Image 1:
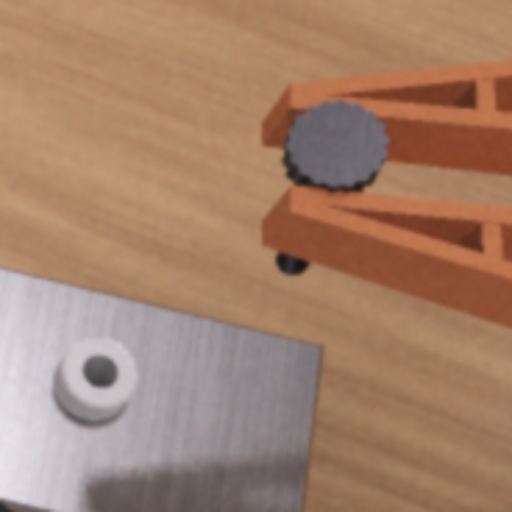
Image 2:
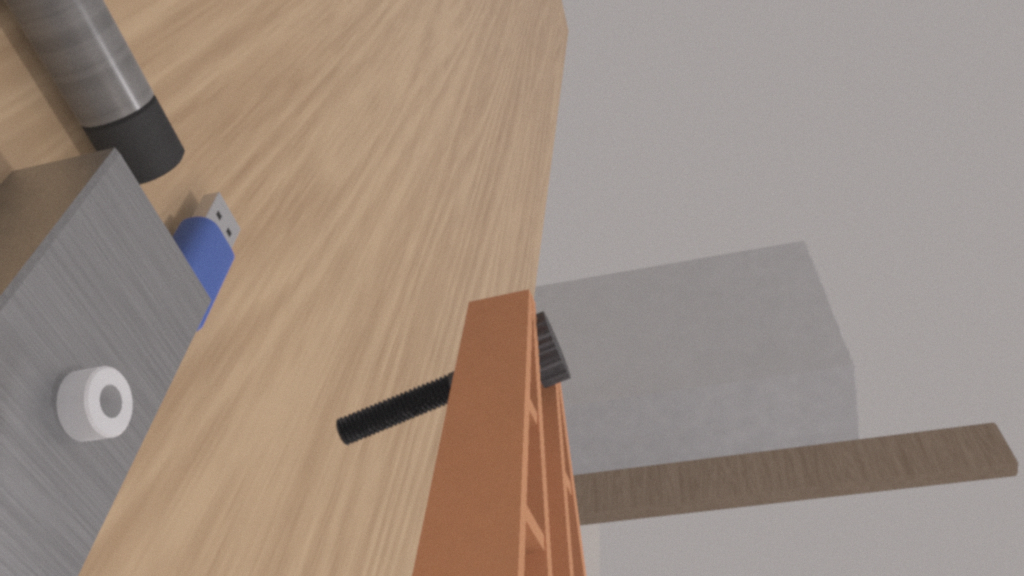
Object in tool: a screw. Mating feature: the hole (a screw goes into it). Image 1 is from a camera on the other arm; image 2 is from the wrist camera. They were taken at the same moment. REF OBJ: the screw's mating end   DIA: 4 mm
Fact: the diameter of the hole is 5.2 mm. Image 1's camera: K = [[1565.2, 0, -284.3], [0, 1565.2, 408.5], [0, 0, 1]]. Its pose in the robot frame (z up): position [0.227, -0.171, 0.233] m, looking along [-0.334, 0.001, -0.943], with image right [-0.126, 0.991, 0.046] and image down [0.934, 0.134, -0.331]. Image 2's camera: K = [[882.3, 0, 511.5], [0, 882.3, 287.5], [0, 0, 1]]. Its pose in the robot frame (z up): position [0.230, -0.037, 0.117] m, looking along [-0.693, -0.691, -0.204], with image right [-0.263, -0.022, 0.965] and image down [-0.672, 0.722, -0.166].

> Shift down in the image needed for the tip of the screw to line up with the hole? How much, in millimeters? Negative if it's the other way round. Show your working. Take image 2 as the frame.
Tip at (342, 432), hole at (111, 401)
Gap along the axis ≈ 40.0 mm
Pushed straight in, it lands at (85, 469)
Its miss has a component of 63.2 px down in the image
Scale that way ≈ 6.75 px/mm
Offset = 63.2 / 6.75 = 9.4 mm
Final answer: -9.4

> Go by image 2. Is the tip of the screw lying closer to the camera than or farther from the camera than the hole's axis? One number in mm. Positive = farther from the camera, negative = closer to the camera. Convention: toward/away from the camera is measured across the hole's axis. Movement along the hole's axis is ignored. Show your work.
Image 2: tip at (342, 432), hole at (111, 401)
Image 1: tip at (292, 261), hole at (100, 371)
Let g be the gap along the axis, d the offset away from image 2's camera, and s the offset downward in image 2
s ≈ 9.4 mm
In image 2 it looks 27.5 mm out along the axis: 0.8 g + 0.6 d - 0.02 s = 27.5
In image 1 it looks 9.7 mm across the axis (right is positive): -0.95 d + 0.32 s = 9.7
Solving: g = 39.9 mm, d = -7.0 mm
Final answer: -7.0

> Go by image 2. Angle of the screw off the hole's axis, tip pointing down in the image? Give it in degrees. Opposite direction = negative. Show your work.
Tip at (342, 432)
30 mm back along its center line: (547, 348)
If it were straight, that would be at (558, 401)
The difference has a component of 53.4 px up in the image
At about 7.71 px/mm, that's 53.4 / 7.71 = 6.9 mm
Its back end leans asin(6.9 / 30) = 13° that way, so its tip points down in the image
Final answer: 13

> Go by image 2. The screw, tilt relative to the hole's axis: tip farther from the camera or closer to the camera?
Closer
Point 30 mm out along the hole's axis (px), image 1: (167, 286)
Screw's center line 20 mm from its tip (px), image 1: (319, 190)
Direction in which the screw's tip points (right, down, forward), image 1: [0.20, 0.29, 0.94]
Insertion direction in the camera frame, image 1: [-0.05, 0.33, 0.94]
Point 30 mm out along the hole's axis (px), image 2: (289, 372)
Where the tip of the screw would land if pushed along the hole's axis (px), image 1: (182, 379)

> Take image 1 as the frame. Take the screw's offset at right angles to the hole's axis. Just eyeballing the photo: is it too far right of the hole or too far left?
It's too far right.

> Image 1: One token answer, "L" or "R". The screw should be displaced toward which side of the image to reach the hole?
L
